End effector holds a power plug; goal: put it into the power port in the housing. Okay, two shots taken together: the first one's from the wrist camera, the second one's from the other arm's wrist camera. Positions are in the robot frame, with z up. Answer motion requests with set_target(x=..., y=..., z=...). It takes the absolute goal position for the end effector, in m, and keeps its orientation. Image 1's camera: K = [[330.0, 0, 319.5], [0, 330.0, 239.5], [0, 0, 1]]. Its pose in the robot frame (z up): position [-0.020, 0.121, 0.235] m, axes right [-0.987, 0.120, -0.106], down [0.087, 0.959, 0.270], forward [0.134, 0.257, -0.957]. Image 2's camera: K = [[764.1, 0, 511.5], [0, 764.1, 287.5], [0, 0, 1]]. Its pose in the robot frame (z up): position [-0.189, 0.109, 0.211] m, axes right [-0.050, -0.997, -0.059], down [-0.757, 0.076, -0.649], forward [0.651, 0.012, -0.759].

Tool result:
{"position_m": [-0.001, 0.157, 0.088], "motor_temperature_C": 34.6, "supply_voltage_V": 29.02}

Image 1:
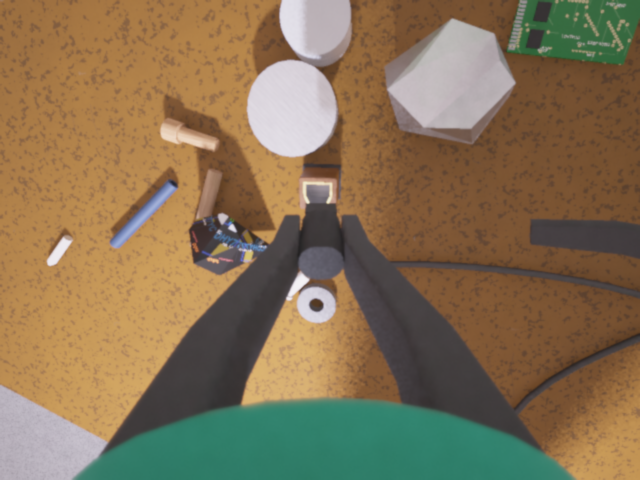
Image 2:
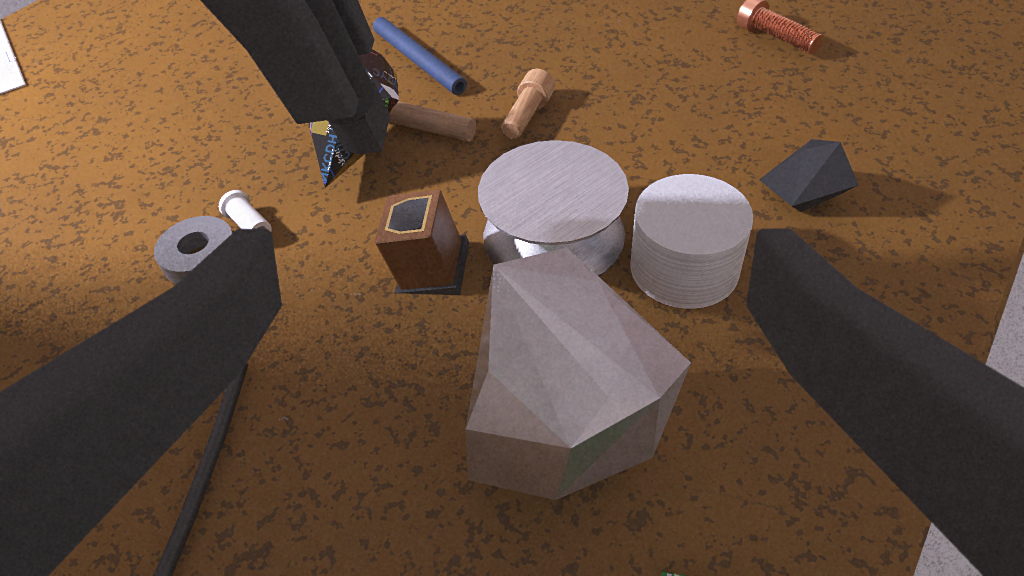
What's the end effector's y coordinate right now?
0.157

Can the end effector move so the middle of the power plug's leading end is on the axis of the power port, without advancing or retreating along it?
set_target(x=0.005, y=0.158, z=0.088)

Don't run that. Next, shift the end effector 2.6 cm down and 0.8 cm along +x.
set_target(x=0.007, y=0.157, z=0.062)
